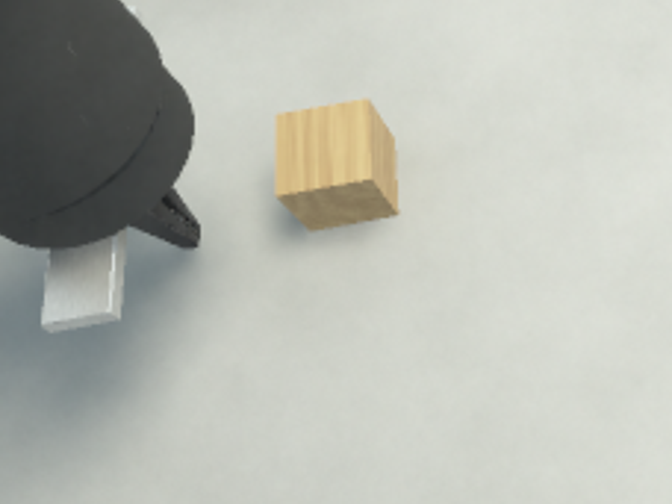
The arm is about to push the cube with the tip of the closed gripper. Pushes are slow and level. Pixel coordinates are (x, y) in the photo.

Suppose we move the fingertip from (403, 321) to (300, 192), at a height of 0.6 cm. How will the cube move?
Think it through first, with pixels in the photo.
In the photo, it goes mostly up.
The center of mass is at (338, 165). Projected to the push's height, it's at (347, 176).
The push's line passes left of the center of mass.
Pushing up, left of the center of mass, turns it clockwise.
Answer: It slides, and turns clockwise by about 40° (seen from above).
